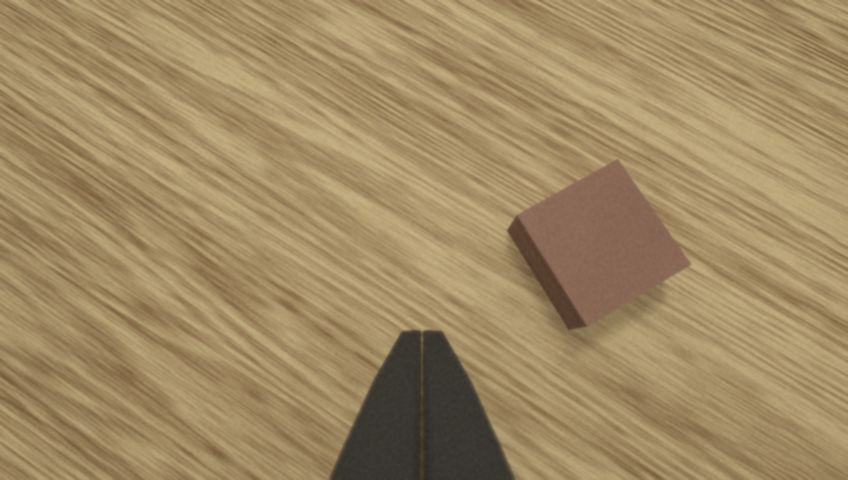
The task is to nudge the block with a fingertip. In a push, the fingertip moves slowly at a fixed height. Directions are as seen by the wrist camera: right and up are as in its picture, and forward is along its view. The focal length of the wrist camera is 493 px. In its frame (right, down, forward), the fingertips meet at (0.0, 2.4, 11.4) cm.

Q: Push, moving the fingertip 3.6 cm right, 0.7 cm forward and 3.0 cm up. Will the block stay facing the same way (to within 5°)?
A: No

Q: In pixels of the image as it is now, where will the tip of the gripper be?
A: (569, 215)
